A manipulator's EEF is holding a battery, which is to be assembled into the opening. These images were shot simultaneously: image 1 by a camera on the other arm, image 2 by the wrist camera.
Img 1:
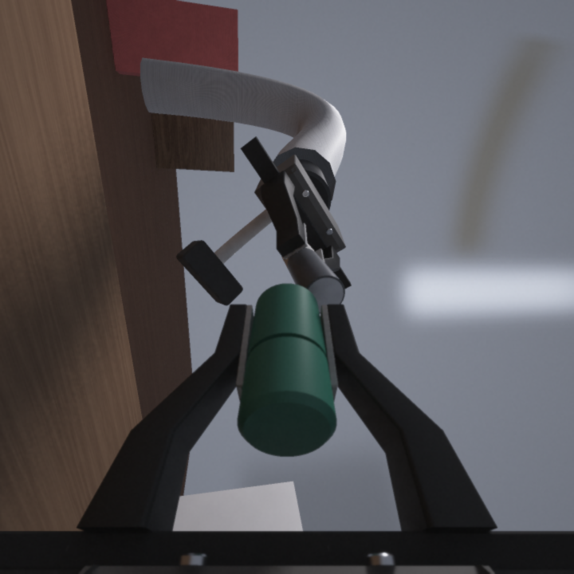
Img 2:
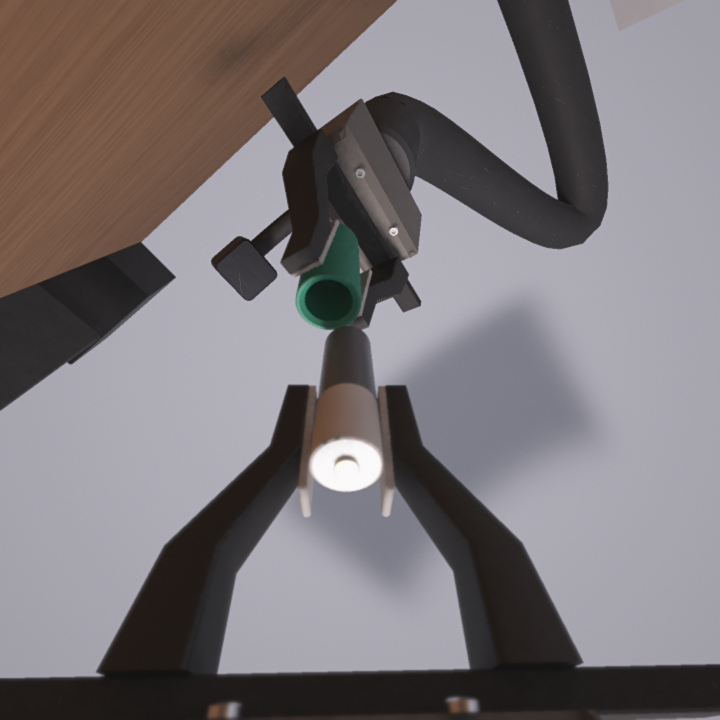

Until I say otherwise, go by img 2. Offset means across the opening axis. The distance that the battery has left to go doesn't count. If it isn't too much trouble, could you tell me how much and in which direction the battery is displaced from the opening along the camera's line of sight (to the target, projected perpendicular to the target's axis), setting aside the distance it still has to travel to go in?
14.3 mm away from the camera

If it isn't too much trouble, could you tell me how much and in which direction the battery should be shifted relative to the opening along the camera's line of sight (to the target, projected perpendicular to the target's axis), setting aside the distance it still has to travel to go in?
14.3 mm toward the camera

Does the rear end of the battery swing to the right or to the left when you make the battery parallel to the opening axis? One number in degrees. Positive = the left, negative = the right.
-1

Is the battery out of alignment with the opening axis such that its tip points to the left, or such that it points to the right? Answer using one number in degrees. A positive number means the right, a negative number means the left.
1

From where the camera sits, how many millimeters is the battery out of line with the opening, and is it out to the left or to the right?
8.1 mm, to the right

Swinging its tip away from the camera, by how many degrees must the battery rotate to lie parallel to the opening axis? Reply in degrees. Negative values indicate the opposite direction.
-12

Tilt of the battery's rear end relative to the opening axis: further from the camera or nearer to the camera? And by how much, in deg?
nearer, 12°
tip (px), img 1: (325, 295)
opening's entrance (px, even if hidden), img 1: (287, 310)
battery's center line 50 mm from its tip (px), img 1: (300, 259)
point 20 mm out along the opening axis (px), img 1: (287, 285)
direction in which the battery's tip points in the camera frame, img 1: [0.17, 0.40, -0.90]
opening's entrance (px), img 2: (328, 303)
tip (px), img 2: (347, 346)
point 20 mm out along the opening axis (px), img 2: (326, 334)
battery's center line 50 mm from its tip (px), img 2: (347, 426)
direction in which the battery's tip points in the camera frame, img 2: [-0.03, -0.48, 0.88]
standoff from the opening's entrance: 8.2 mm
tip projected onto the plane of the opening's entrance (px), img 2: (347, 334)
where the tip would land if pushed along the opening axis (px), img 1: (327, 306)
